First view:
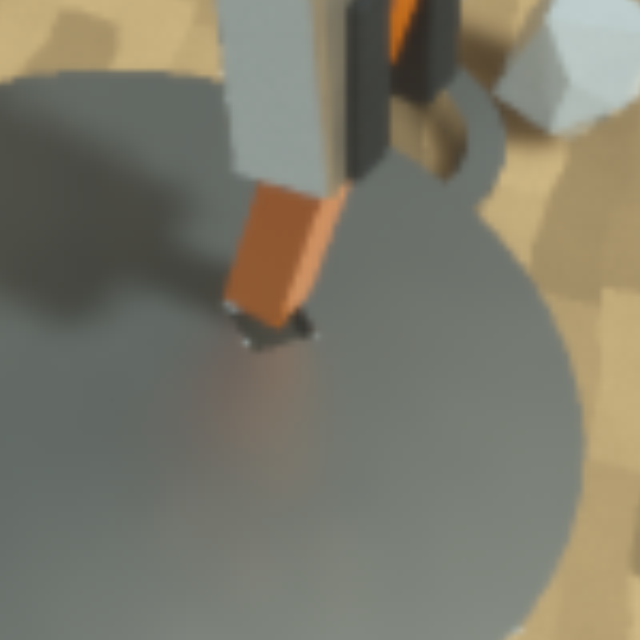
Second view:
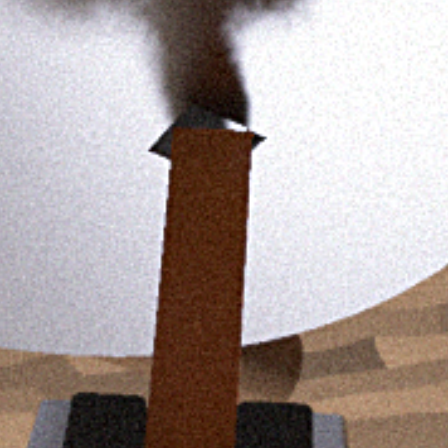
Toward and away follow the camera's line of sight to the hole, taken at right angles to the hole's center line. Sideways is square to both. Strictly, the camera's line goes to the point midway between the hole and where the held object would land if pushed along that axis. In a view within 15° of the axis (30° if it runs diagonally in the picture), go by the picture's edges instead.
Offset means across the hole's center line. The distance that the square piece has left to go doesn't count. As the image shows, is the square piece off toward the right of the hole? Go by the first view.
No
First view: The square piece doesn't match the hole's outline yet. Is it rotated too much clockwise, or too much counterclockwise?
It's rotated too much counterclockwise.
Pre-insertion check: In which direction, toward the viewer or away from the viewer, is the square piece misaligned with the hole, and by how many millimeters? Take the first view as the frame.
Away from the viewer, 1.2 mm
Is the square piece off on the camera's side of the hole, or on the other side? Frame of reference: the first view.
the other side
